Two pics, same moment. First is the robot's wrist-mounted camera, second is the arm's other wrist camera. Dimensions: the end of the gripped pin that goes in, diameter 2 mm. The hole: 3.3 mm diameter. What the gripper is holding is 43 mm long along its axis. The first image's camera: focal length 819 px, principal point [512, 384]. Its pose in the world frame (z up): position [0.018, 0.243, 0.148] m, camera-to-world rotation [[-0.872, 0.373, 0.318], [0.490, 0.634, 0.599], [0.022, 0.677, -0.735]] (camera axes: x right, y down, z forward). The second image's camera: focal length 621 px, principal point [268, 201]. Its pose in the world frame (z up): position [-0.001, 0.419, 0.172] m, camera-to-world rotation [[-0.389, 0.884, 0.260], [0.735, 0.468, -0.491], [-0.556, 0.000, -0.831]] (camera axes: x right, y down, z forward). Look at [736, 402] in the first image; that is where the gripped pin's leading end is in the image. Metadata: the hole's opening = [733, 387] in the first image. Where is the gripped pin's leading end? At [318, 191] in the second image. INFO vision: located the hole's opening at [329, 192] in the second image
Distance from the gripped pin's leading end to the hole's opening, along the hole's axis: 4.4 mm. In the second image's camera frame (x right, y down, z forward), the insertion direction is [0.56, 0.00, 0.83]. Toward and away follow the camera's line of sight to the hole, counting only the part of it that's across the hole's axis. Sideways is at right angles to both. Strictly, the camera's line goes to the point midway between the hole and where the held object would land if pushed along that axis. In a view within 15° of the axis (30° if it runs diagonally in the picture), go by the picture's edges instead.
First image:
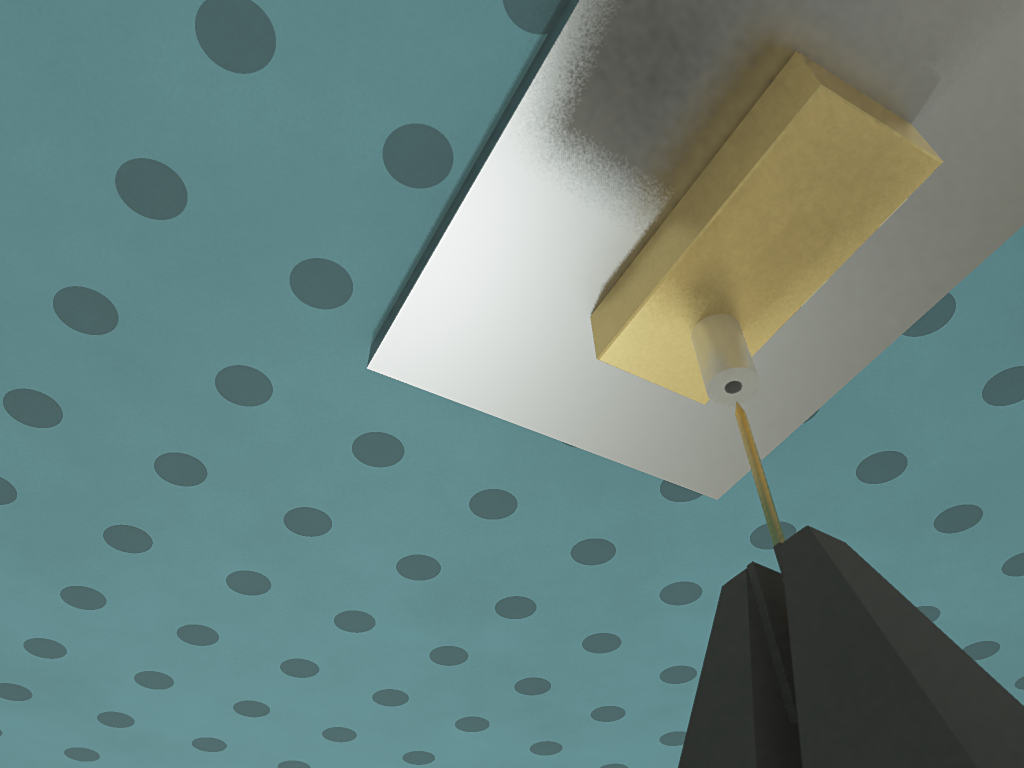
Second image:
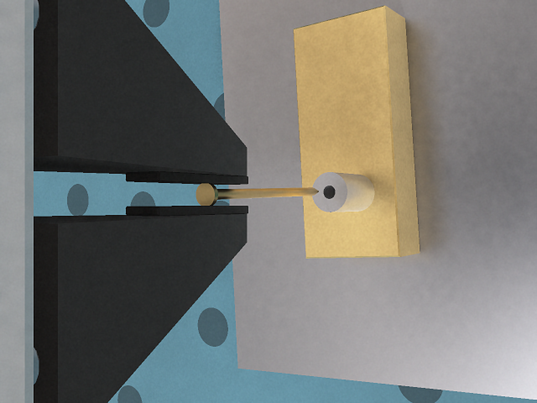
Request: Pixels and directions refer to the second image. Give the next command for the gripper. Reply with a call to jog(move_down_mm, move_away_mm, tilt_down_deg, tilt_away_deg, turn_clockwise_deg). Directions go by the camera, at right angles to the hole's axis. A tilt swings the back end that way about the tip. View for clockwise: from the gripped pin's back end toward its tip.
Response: jog(0.1, -0.6, -2, 1, 0)
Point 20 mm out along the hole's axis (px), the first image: [759, 468]
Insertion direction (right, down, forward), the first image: [-0.02, -0.68, 0.74]
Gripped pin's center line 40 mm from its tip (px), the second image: [215, 194]
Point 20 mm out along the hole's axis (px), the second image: [285, 191]
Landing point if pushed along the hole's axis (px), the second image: [327, 191]
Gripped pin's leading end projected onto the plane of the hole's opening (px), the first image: [731, 385]
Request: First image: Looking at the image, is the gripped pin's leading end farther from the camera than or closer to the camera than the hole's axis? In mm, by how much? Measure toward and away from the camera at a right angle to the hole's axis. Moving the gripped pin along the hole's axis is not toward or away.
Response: Closer, 0.5 mm
